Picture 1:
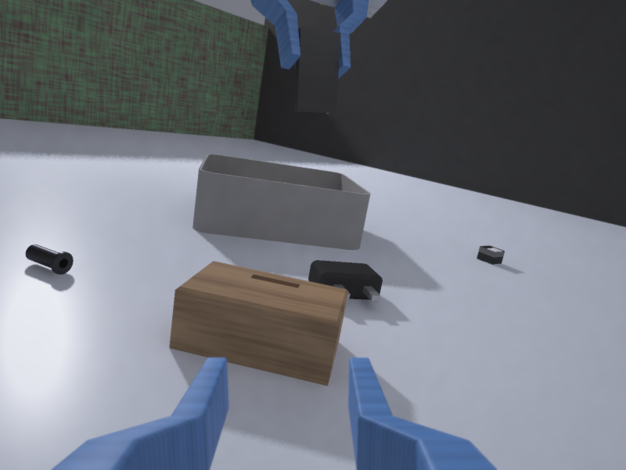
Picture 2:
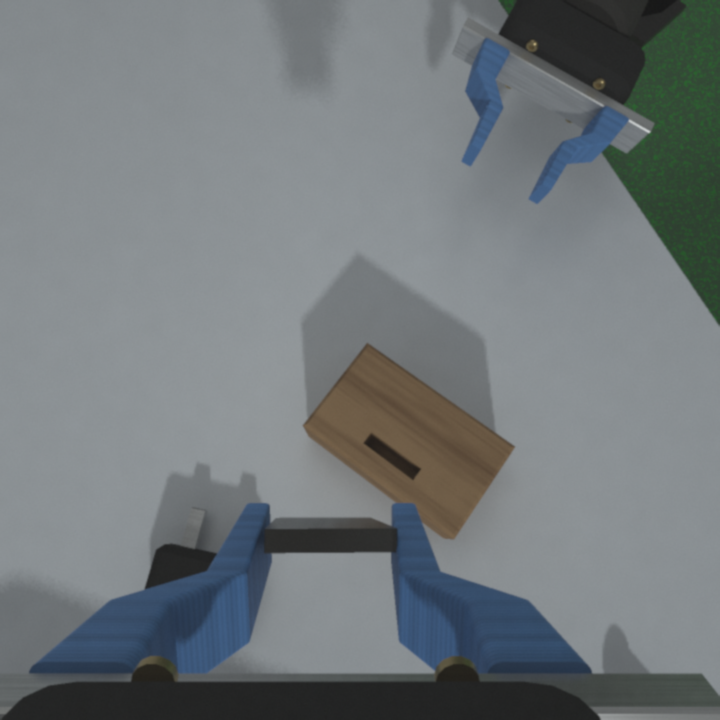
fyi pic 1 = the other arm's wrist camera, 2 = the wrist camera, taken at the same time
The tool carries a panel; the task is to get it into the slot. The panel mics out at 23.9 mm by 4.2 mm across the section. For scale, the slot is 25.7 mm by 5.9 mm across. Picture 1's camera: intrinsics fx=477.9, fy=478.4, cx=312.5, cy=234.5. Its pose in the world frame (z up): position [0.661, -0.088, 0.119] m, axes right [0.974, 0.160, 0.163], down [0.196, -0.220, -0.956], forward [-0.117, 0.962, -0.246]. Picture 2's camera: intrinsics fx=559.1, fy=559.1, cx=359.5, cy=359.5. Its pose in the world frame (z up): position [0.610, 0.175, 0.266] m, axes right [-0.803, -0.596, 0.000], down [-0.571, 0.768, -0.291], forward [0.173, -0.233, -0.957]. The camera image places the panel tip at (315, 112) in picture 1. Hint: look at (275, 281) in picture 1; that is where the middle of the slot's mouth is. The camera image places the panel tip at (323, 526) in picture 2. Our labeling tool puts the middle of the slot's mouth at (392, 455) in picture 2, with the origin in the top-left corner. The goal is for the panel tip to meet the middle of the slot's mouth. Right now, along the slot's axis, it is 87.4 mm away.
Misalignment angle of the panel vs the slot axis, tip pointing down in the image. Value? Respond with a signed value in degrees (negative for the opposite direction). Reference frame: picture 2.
-4

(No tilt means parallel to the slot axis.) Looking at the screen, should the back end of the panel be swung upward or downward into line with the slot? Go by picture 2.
upward

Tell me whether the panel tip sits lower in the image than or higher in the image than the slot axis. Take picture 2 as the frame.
Lower

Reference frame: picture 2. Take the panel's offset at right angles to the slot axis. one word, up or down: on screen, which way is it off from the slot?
down

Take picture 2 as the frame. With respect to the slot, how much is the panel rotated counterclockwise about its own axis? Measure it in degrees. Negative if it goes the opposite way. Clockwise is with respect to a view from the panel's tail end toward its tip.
37

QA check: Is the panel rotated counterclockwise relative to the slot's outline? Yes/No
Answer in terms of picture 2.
Yes

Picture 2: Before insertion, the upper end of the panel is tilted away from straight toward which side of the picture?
Right

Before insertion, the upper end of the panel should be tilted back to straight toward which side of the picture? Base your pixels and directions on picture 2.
Left
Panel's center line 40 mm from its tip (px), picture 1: (319, 34)
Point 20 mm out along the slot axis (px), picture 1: (280, 244)
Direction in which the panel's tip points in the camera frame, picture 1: [-0.05, 0.97, 0.24]
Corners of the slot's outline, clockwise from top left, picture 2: (371, 432), (421, 468), (413, 480), (363, 443)
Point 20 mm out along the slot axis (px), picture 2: (394, 449)
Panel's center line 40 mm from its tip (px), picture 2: (331, 539)
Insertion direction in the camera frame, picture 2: [0.00, 0.29, 0.96]
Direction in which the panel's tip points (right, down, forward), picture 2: [-0.10, 0.23, 0.97]
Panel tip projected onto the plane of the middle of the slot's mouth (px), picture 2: (337, 527)
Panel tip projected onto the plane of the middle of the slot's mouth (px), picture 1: (291, 262)

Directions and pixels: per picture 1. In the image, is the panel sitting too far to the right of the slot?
Yes

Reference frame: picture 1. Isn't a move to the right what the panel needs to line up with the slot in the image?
No

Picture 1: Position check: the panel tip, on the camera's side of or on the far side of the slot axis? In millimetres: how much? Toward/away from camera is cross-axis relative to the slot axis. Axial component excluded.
Far side, 35.6 mm
